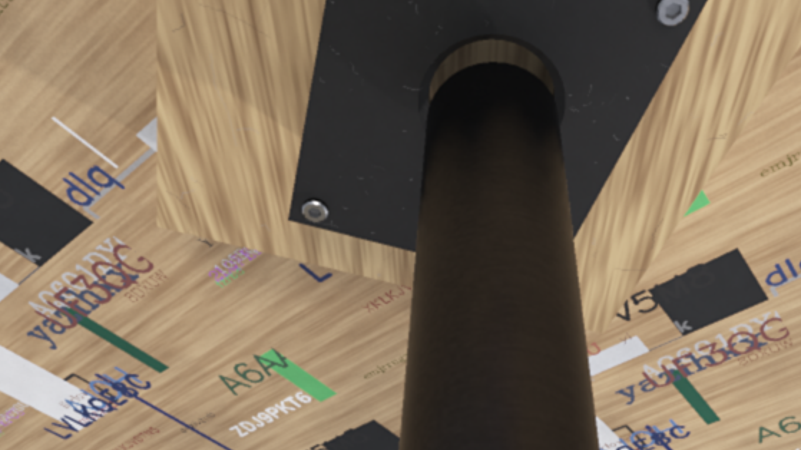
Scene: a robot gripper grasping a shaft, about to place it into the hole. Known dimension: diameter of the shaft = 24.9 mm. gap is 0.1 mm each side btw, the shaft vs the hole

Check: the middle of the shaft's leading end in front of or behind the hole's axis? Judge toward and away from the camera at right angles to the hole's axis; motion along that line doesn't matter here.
In front
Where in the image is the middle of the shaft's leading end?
[492, 125]
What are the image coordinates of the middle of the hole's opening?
[491, 107]
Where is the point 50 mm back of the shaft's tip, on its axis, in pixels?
[496, 314]
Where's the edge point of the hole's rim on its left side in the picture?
[428, 109]
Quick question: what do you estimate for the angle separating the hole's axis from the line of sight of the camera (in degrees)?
30°
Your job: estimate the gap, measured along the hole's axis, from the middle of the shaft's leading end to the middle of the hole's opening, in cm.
0.8 cm
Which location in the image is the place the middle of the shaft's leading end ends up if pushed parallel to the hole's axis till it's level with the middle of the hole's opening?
[492, 101]
